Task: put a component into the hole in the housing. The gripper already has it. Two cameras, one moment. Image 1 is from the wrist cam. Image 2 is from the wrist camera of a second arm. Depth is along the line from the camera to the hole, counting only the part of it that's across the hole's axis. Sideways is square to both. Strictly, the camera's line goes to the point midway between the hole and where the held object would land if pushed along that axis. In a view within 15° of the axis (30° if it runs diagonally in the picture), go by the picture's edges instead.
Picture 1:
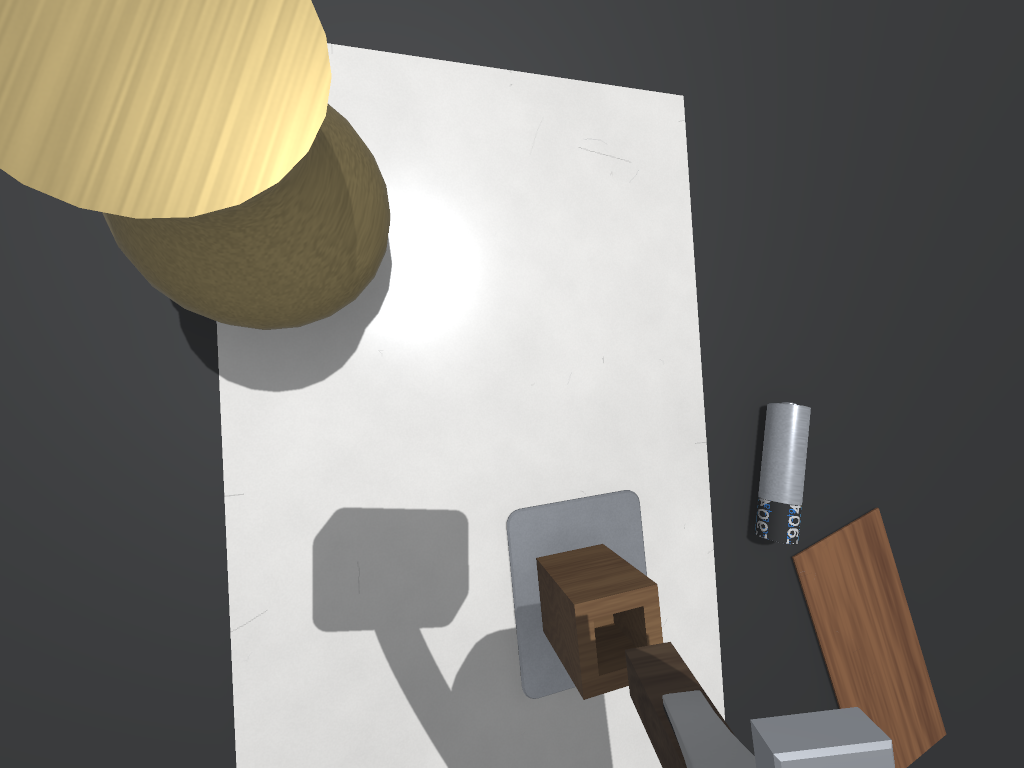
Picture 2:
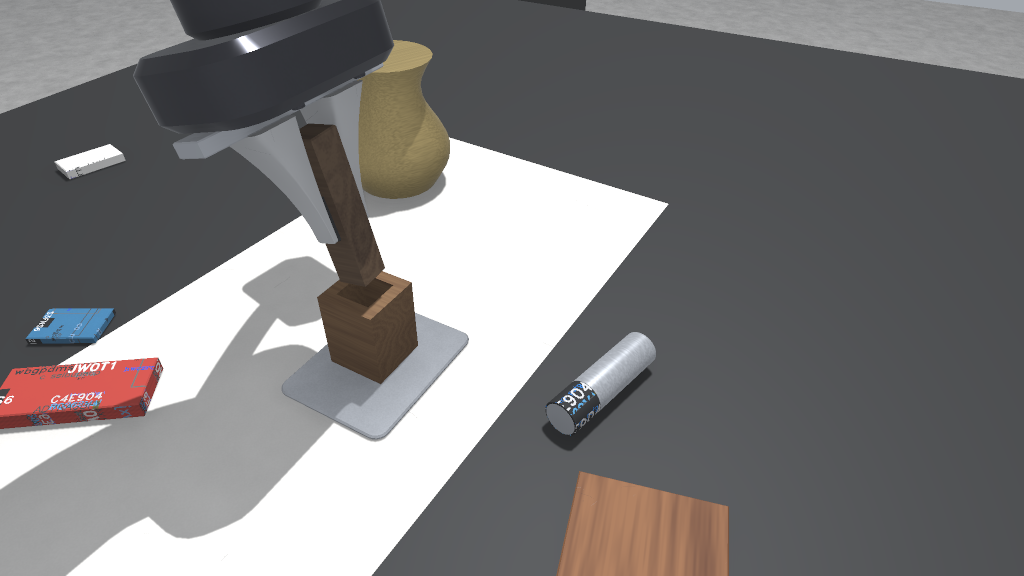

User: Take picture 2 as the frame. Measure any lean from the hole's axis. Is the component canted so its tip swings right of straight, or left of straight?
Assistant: Right

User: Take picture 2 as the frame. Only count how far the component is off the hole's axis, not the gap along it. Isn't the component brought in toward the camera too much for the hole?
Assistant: Yes

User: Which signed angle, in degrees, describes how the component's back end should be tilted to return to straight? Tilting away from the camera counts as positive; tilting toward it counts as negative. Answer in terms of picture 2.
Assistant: -5.5°

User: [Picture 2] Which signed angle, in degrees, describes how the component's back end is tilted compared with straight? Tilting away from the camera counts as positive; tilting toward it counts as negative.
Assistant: +5.5°
